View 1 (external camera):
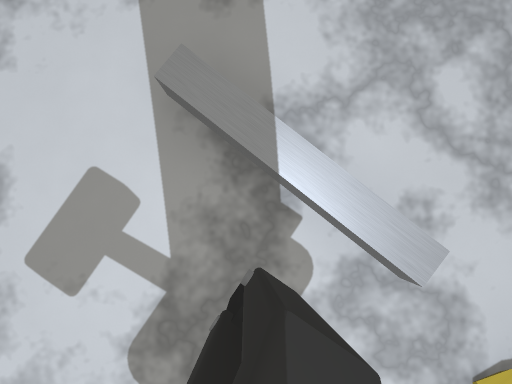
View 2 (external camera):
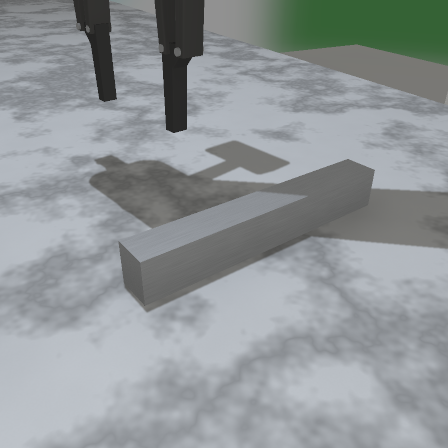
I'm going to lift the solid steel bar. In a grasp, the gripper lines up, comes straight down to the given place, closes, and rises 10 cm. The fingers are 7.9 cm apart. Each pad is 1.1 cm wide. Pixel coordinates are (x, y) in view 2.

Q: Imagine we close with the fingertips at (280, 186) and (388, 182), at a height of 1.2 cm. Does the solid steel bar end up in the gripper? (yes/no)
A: no
